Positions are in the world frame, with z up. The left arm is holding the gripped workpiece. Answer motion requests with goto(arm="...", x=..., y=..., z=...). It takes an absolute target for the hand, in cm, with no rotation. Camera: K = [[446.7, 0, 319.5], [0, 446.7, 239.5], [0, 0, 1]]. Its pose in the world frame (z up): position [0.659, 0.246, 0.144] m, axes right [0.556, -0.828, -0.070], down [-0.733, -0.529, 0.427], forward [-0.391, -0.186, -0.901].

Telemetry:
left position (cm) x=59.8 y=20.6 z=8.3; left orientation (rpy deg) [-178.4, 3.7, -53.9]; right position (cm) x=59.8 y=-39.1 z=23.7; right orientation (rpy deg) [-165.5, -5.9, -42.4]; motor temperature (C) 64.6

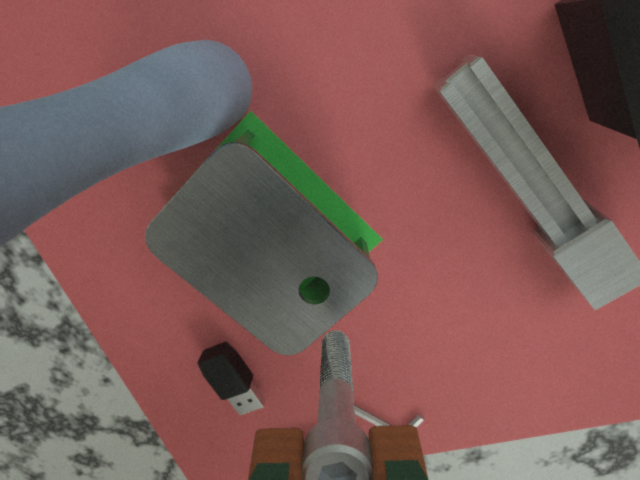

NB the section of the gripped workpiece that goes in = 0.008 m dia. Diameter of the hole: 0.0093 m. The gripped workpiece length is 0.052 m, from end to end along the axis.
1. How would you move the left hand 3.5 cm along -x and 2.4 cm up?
goto(arm="left", x=56.3, y=20.6, z=10.7)
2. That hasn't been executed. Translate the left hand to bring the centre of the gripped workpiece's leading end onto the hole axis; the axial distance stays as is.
goto(arm="left", x=60.4, y=21.8, z=8.3)
